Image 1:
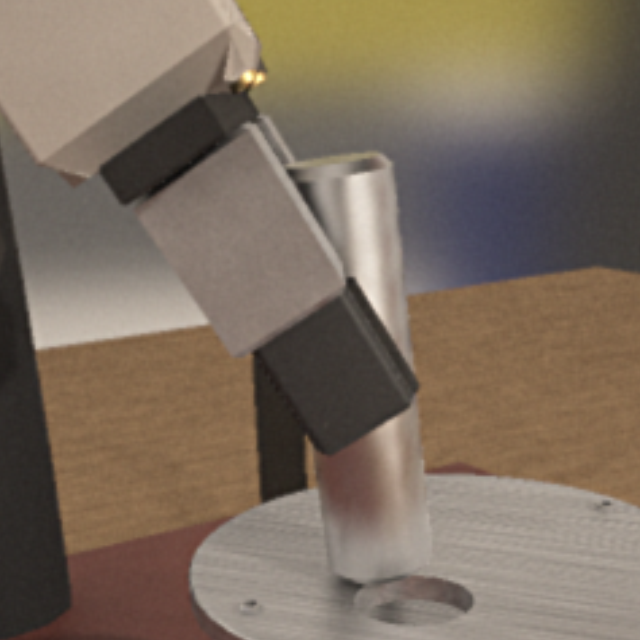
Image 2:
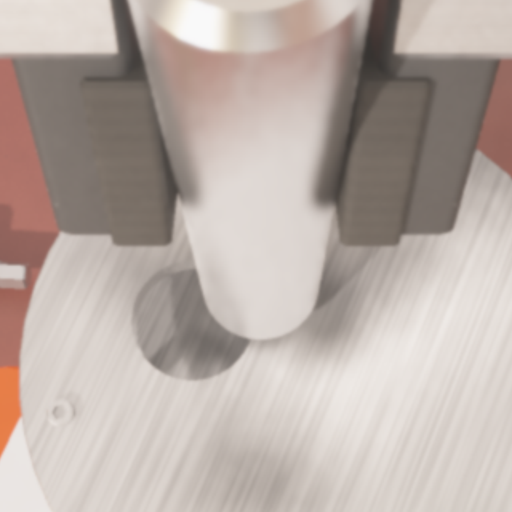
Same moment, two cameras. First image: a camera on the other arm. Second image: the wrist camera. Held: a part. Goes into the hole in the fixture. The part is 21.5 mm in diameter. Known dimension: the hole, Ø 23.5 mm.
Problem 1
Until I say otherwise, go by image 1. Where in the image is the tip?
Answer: (381, 566)
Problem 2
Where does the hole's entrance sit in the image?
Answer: (413, 599)
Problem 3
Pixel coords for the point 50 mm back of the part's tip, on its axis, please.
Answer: (351, 325)
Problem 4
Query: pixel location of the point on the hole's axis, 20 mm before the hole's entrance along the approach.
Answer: (414, 504)
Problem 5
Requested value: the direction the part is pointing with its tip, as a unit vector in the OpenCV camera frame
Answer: [0.13, 0.89, 0.43]
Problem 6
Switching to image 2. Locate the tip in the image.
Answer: (260, 287)
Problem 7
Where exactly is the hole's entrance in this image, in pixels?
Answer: (193, 319)
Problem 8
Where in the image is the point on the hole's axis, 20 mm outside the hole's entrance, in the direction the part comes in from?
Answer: (181, 291)
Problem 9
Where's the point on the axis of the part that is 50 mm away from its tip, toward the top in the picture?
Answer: (255, 134)
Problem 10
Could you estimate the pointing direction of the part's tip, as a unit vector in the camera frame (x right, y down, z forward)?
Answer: [0.02, 0.26, 0.97]
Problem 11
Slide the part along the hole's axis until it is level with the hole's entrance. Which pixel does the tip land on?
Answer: (260, 290)
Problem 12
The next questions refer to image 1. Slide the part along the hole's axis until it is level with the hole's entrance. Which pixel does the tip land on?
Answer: (381, 574)
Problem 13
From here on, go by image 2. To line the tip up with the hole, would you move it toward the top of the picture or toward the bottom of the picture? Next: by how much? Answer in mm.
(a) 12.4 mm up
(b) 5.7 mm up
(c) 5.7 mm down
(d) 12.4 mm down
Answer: c
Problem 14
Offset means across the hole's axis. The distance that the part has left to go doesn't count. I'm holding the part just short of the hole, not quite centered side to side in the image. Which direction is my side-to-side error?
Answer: Rightward.
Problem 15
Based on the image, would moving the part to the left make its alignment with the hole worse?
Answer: No
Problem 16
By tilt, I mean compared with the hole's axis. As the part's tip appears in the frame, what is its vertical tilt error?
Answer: Tip tilted down
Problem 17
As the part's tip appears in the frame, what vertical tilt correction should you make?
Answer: Tip tilted up
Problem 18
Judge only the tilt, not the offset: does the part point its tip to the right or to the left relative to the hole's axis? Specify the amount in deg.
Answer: Right, 1°
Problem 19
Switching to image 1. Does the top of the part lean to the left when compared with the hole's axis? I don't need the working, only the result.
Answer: Yes
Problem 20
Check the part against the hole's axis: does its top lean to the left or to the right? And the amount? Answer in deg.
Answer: Left, 6°
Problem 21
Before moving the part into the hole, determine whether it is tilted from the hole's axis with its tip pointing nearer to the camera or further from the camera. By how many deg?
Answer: Further, 1°
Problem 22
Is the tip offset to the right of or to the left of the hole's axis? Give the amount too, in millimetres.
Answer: Left, 6.5 mm
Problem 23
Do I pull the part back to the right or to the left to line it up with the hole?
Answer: right
